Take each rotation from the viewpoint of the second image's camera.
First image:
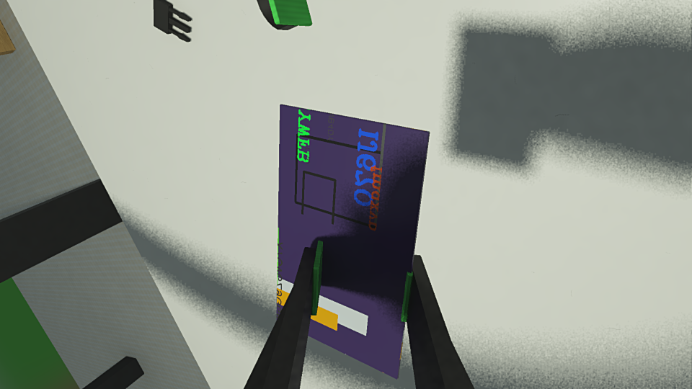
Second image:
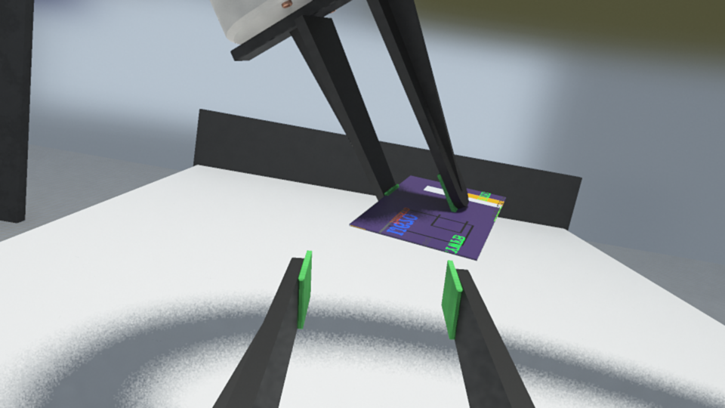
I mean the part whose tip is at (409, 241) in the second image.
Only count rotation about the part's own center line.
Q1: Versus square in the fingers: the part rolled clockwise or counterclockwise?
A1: clockwise
